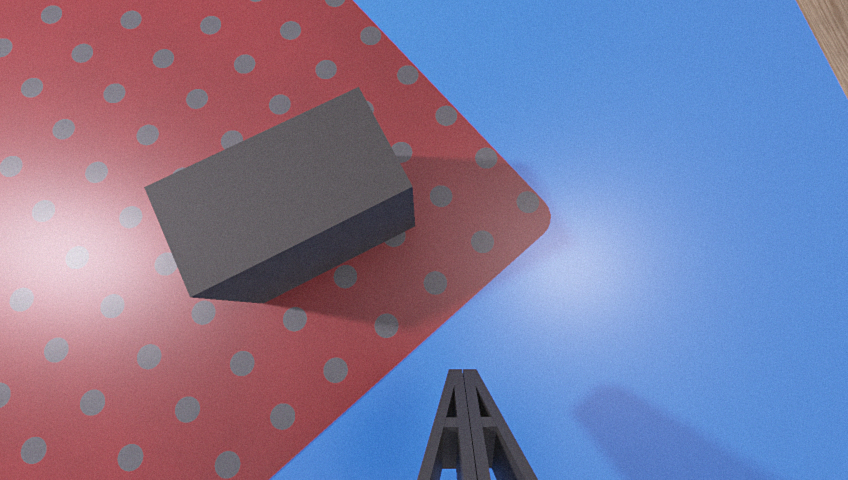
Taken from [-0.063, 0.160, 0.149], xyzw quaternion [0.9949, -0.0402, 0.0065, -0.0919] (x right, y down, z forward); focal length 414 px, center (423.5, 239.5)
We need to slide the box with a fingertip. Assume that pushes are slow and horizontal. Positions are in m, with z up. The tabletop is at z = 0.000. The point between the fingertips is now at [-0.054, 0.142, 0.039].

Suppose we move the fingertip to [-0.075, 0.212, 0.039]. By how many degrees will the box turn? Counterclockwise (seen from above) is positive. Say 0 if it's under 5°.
37

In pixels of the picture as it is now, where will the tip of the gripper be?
[362, 132]

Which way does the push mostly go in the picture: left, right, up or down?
up

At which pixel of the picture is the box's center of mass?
[304, 210]

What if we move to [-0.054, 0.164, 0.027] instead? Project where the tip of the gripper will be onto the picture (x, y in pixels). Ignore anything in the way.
[450, 299]
